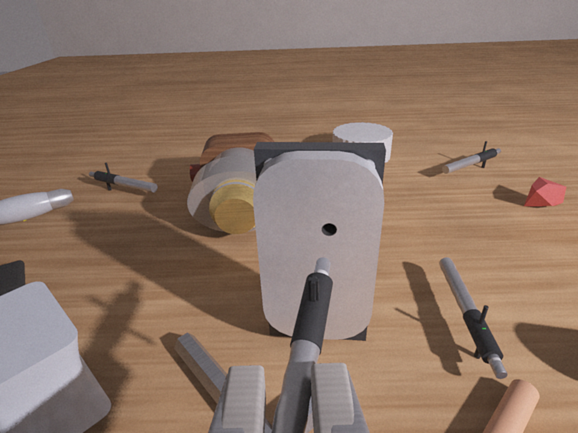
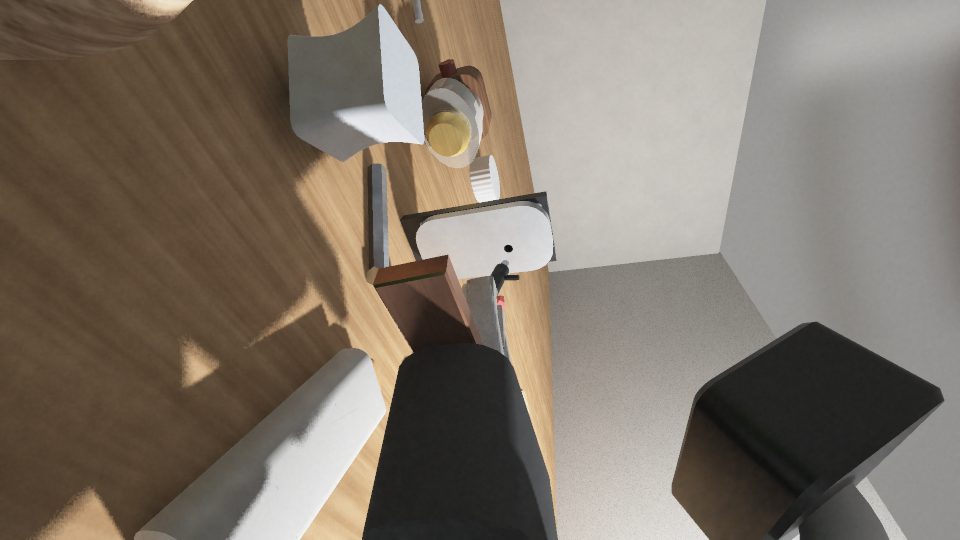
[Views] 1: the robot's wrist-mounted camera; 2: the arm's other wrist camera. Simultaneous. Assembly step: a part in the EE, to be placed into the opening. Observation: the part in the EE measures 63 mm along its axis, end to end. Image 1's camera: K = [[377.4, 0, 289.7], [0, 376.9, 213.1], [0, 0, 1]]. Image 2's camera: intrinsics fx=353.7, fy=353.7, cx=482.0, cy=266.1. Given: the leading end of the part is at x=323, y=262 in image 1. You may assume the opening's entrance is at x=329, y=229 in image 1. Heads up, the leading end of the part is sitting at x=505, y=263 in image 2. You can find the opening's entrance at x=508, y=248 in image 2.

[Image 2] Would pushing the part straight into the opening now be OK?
No. Tilt the part's tail end 9.1° to the right and 4.1° away from the viewer, pivoting on its leading end. Shift the part 1 mm away from the viewer. Then slide it straight in.
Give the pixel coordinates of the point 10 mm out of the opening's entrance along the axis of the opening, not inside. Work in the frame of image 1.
x=328, y=247
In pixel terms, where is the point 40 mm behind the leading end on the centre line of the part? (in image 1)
x=294, y=398
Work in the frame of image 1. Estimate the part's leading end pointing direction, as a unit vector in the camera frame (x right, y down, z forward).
[0.22, -0.62, 0.76]
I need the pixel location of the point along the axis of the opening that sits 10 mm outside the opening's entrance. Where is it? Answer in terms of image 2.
x=506, y=258
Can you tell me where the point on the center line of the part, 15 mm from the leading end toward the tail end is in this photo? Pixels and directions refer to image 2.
x=498, y=277
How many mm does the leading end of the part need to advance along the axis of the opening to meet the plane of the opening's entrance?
17 mm
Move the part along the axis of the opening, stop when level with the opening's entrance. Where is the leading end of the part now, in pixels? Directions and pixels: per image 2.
x=508, y=246
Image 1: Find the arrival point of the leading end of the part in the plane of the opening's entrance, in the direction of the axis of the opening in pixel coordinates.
x=325, y=228
